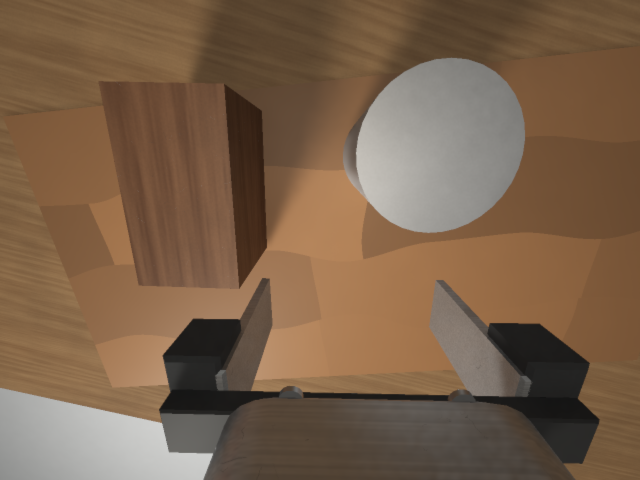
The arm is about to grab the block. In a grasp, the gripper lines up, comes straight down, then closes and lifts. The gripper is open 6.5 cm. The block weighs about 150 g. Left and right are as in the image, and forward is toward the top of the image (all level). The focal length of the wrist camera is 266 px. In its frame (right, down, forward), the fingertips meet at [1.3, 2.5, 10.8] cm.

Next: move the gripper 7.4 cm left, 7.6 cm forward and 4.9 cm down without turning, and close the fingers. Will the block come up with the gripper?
Yes.

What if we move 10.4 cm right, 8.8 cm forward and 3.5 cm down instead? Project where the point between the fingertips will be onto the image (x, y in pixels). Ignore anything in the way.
[596, 80]

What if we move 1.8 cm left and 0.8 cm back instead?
[307, 317]

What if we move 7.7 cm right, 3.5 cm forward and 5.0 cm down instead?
[489, 198]

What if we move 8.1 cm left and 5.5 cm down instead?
[210, 253]

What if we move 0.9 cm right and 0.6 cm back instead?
[373, 315]

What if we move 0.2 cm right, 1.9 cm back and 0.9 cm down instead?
[352, 328]

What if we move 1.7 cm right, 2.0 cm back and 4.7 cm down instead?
[372, 291]

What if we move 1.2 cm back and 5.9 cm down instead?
[342, 271]
